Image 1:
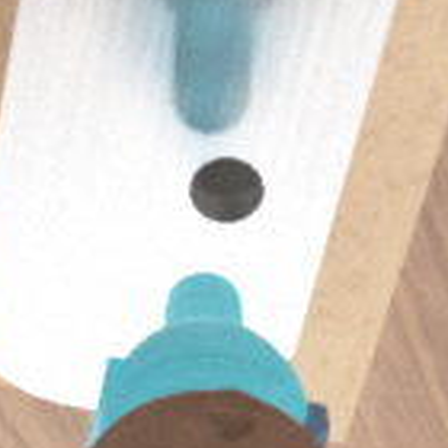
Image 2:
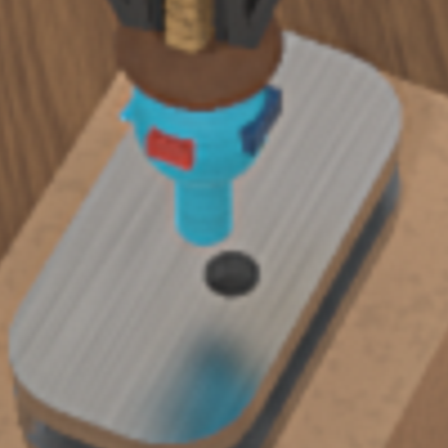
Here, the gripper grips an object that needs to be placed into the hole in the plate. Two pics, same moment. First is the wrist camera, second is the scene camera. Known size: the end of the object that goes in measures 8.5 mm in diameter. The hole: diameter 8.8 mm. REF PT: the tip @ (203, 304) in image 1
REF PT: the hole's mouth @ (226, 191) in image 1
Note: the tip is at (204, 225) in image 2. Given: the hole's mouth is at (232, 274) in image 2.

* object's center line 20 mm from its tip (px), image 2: (201, 134)

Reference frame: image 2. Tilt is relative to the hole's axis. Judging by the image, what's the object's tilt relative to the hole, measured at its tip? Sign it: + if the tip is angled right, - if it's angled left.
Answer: -2°

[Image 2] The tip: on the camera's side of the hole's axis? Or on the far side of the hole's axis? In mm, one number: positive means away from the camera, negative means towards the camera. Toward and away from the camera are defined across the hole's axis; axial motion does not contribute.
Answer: -3.1
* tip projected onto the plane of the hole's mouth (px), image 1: (203, 221)

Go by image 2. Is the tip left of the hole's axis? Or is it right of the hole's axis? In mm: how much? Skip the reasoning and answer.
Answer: 3.6 mm left
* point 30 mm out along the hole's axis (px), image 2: (224, 156)
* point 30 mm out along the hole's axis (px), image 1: (230, 339)
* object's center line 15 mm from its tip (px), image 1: (204, 375)
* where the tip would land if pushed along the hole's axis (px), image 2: (209, 292)

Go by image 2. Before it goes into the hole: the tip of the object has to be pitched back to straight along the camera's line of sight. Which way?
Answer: Away from the lens

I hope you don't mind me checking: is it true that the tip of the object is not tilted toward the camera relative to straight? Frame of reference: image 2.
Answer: No
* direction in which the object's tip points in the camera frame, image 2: [-0.09, 0.57, 0.82]
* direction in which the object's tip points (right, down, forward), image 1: [-0.01, -0.44, 0.90]
